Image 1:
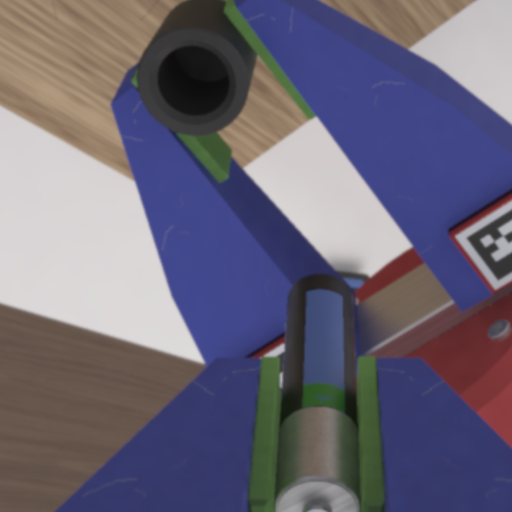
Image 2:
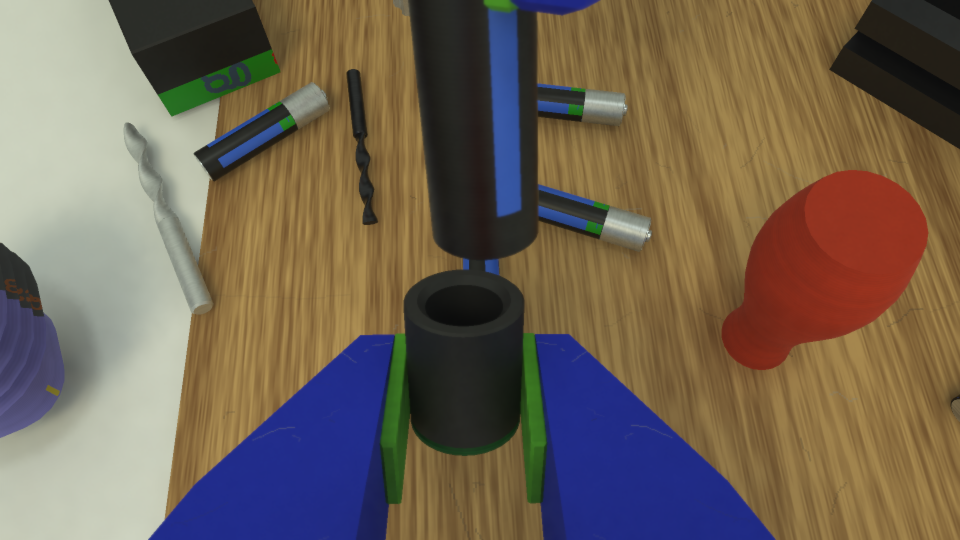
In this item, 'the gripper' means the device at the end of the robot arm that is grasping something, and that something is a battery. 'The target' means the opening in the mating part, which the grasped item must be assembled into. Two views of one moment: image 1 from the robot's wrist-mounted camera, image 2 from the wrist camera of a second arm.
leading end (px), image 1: (320, 299)
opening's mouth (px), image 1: (192, 83)
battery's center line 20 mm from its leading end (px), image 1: (319, 380)
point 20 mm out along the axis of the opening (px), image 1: (176, 121)
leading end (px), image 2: (485, 233)
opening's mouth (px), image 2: (464, 299)
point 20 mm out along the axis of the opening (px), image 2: (462, 185)
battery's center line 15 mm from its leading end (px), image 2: (477, 87)
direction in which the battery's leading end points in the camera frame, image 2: [0.05, 0.82, 0.57]
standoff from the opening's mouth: 30.3 mm
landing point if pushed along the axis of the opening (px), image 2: (484, 454)
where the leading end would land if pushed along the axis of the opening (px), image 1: (321, 219)
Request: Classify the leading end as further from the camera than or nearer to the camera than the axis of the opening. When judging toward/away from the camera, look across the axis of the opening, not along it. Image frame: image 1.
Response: further
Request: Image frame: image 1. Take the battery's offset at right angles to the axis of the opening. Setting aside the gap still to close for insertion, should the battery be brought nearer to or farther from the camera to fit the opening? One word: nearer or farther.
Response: nearer
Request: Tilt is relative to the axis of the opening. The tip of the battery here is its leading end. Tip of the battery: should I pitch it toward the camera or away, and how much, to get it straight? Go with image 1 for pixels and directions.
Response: Away, 5°
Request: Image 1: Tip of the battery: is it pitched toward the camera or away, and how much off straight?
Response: Toward, 5°
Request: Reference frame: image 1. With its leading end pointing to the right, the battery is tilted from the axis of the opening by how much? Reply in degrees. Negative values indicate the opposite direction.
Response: -1
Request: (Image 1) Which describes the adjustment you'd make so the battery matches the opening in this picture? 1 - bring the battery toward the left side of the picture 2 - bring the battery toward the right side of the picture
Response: 1
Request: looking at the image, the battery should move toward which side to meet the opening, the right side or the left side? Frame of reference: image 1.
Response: the left side
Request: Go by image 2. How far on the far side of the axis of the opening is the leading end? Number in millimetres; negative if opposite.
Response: -34.3
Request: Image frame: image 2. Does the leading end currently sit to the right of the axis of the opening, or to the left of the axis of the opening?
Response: right
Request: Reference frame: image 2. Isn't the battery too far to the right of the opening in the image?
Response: Yes
